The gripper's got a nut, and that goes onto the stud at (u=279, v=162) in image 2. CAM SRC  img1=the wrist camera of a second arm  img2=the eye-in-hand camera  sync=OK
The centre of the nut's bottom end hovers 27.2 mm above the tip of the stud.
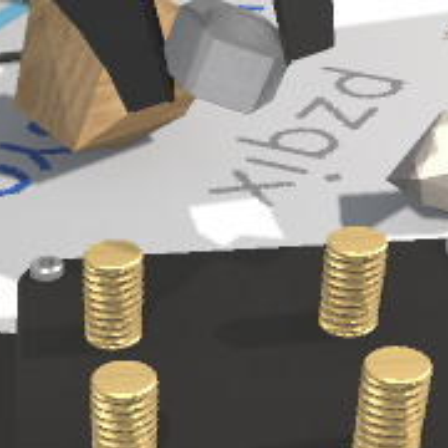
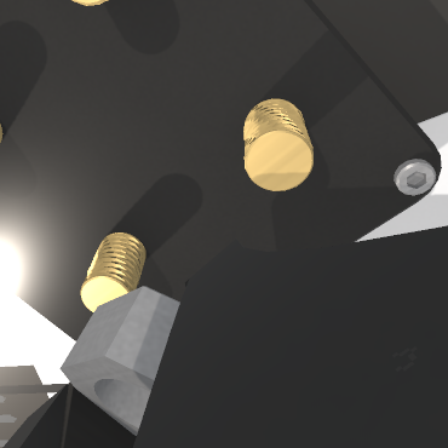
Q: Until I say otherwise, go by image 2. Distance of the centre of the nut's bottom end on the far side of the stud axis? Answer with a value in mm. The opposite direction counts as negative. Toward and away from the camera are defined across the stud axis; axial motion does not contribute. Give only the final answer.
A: 9.2

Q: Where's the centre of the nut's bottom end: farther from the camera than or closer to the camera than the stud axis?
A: farther

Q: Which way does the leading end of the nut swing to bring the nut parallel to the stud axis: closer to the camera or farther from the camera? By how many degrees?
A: farther, 14.2°

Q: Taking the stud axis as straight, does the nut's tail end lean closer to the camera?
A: no

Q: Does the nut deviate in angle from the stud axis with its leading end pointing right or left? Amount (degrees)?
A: right, 16.0°

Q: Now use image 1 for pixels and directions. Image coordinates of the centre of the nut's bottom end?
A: [215, 82]

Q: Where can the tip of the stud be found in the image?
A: [112, 253]

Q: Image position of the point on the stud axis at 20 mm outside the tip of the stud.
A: [111, 131]

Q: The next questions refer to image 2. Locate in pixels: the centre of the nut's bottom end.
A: [173, 339]

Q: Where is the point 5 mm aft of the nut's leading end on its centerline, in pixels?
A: [155, 379]

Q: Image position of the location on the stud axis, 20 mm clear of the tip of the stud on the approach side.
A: [290, 237]

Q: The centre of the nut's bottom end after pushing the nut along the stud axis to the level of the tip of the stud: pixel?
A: [193, 215]

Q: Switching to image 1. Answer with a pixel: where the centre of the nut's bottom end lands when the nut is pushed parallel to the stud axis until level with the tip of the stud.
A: [208, 253]
